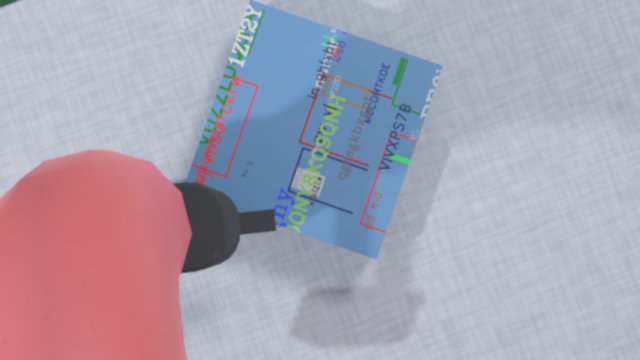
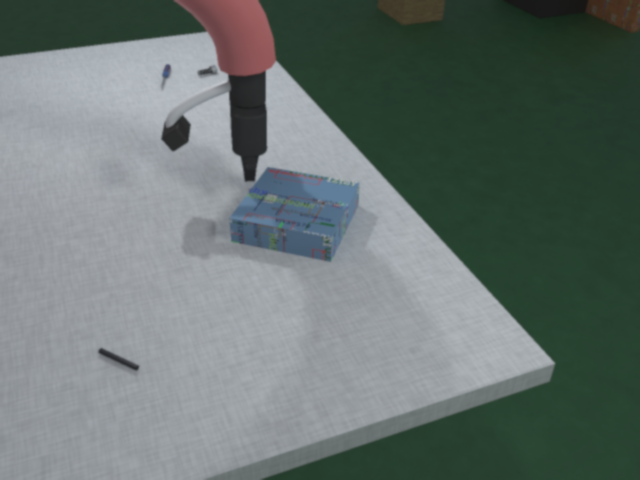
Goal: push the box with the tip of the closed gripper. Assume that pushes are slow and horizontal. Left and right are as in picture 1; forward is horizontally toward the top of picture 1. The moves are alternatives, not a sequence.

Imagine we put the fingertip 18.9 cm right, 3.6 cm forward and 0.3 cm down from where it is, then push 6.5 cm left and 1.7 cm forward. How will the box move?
It slides along with almost no turn.

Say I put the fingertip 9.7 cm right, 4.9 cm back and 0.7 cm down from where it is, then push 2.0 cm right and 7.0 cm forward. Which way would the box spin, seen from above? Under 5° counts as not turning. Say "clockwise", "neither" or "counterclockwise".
counterclockwise

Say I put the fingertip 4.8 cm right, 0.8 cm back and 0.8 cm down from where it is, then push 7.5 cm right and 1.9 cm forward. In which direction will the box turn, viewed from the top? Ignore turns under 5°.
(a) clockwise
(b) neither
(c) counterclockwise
c

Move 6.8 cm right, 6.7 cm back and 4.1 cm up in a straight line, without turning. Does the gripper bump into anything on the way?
No.

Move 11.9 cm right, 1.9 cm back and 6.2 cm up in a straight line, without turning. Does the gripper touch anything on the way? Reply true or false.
false

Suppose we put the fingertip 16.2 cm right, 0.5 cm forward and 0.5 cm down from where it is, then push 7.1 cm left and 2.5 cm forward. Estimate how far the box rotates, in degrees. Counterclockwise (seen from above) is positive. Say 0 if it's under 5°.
-25

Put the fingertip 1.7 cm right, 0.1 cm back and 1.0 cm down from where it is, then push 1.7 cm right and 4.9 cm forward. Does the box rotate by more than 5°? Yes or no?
Yes

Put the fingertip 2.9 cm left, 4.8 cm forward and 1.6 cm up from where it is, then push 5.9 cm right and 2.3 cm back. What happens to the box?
It slides, and turns counterclockwise by about 15° (seen from above).

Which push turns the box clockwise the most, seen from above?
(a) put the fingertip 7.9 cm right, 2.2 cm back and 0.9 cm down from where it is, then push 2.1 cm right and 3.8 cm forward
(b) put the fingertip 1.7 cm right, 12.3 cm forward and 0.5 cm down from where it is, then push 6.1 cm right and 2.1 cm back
(b)

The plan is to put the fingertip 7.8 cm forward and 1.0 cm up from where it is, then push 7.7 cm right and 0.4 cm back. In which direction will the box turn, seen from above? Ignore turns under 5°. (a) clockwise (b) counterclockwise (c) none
a
